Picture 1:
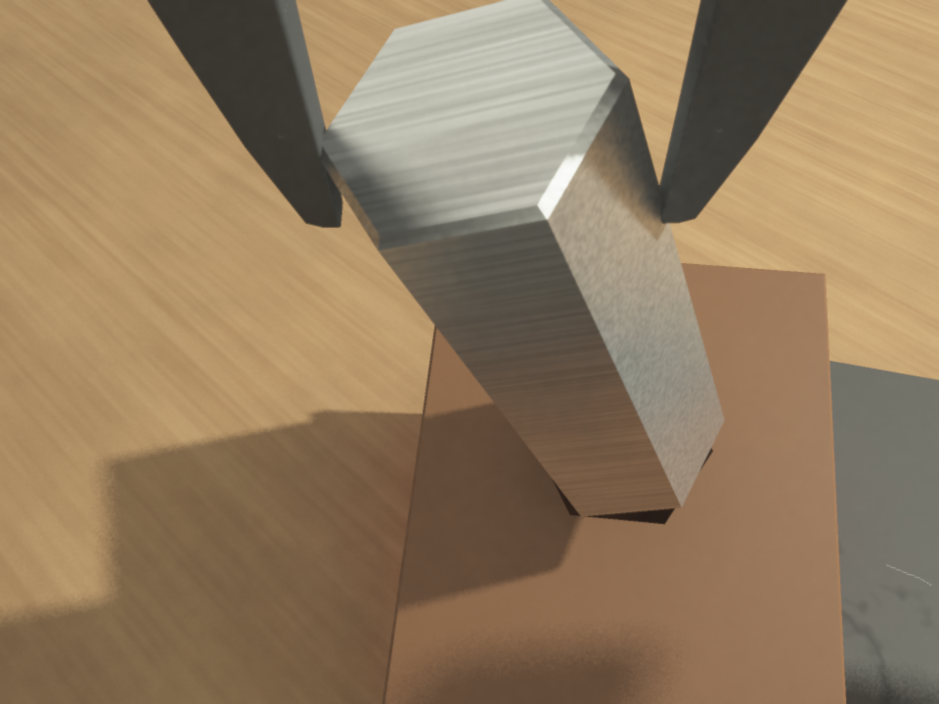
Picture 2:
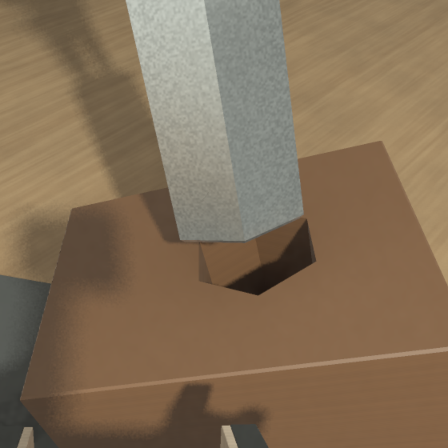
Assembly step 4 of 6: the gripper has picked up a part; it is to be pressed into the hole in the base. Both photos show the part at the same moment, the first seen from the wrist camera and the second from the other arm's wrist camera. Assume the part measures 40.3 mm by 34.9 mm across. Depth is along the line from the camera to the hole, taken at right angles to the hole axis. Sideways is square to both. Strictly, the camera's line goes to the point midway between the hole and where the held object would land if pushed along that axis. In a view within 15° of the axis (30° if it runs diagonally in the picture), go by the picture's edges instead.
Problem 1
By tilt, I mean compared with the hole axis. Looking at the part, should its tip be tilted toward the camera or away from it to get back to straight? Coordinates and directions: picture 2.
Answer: away
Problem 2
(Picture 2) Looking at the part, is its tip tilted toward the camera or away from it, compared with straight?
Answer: toward
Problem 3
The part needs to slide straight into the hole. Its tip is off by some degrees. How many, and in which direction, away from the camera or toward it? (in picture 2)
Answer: 17 degrees, toward the camera.
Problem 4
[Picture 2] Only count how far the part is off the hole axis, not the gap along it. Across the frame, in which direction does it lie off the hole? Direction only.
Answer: left
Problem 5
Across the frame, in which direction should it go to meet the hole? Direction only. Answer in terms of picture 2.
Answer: right
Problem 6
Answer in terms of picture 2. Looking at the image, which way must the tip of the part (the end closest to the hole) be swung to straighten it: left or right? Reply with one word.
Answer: right
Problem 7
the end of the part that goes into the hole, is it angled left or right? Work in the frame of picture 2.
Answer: left
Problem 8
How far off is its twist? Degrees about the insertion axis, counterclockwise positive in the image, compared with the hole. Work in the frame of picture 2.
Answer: +6
